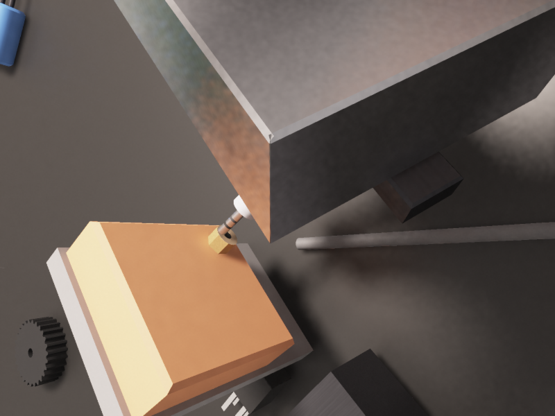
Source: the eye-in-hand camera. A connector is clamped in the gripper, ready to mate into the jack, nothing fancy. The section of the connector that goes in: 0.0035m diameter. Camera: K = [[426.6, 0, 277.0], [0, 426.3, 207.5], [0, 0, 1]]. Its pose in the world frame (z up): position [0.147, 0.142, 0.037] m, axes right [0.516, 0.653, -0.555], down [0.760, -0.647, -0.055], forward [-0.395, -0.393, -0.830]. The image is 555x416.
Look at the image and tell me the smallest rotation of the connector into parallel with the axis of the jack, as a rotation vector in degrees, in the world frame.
[2, 0, 0]

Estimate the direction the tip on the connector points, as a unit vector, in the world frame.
[-0.01, -1.00, 0.04]

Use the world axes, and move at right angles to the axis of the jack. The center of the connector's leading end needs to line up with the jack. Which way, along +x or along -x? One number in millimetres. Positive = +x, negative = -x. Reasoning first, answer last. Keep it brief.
Move right ≈ 2.5 mm, along [0.88, 0.00, -0.48]
Move to the far side ≈ 2.4 mm, along [-0.48, 0.00, -0.88]
x: 2.5 × 0.88 + 2.4 × -0.48 = 1.0 mm
Answer: 1.0

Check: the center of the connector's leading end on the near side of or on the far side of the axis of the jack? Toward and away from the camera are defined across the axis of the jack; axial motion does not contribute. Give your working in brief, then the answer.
Tip at x=220, y=232, jack at x=227, y=234
Gap along the axis ≈ 0.2 mm
Pushed straight in, it lands at x=220, y=232
Its miss has a component of 3.2 px to the near side
Scale that way ≈ 1.32 px/mm
Offset = 3.2 / 1.32 = 2.4 mm
Answer: near side
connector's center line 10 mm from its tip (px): x=237, y=216
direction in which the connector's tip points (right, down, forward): [-0.68, 0.64, 0.36]
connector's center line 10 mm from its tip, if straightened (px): x=236, y=215
